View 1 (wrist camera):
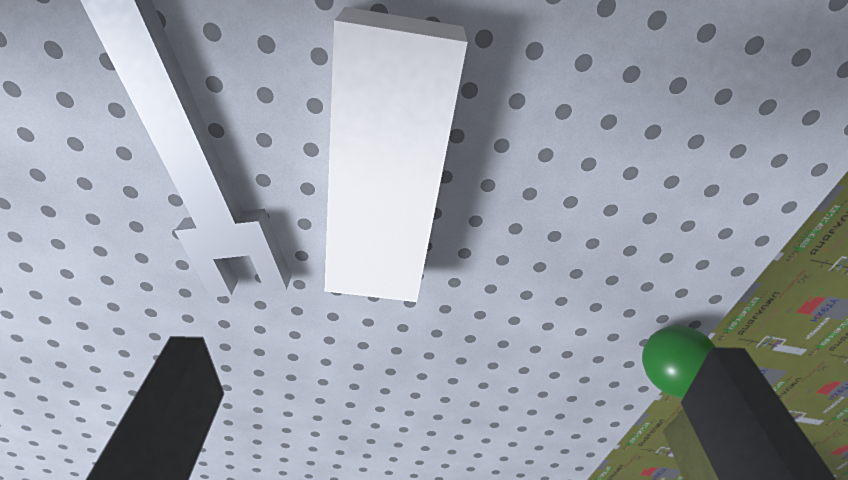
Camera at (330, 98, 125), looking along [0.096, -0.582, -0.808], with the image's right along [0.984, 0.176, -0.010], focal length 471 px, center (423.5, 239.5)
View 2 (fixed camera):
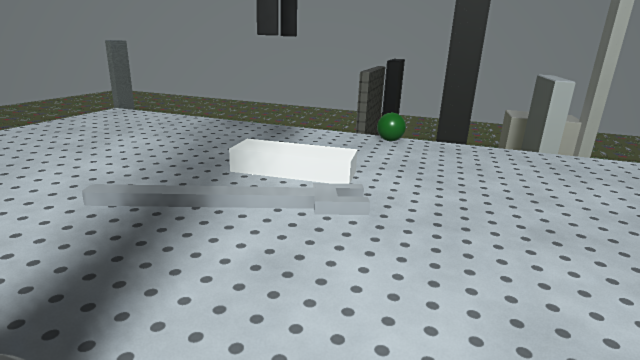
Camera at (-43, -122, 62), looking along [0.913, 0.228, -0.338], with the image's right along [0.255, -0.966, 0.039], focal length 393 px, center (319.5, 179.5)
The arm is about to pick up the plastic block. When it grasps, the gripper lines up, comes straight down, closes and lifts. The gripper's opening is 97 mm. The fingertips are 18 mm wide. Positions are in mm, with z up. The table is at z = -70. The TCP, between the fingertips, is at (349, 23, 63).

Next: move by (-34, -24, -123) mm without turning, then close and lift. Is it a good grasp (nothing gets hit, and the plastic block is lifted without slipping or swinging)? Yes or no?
Yes

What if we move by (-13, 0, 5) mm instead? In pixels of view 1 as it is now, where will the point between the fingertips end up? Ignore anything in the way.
(391, 381)

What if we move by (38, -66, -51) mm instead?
(510, 382)

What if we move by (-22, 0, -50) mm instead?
(371, 216)

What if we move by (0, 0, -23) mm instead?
(450, 291)
